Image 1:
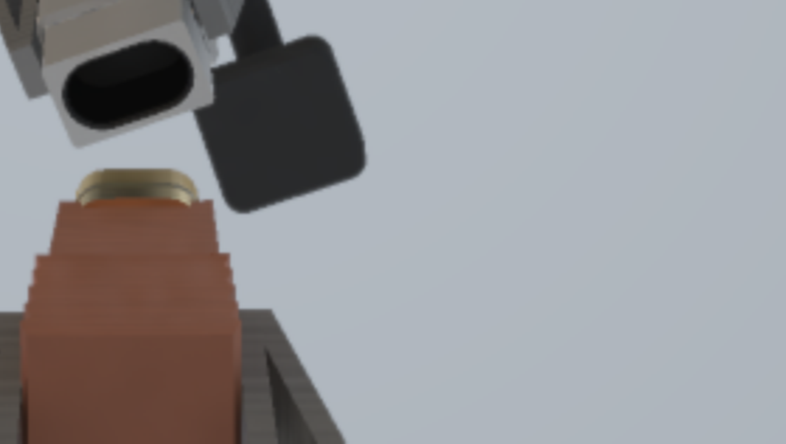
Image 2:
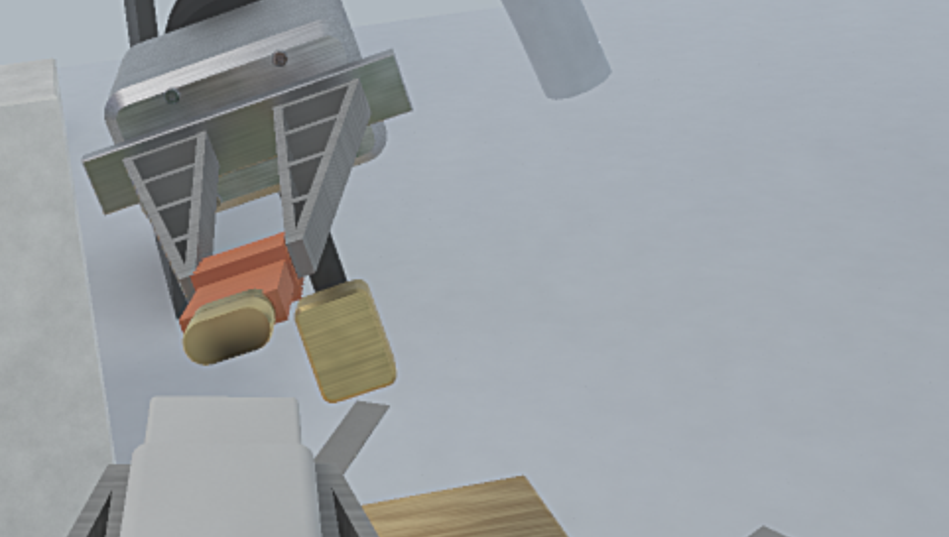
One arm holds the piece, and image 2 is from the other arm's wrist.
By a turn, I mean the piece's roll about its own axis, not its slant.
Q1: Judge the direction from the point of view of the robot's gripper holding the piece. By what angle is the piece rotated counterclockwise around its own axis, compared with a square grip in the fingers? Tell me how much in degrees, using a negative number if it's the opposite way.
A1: 0

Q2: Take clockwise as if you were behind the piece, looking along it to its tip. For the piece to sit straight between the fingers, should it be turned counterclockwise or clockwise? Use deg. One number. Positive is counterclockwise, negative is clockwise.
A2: 0

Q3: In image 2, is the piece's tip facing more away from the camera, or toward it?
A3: Toward
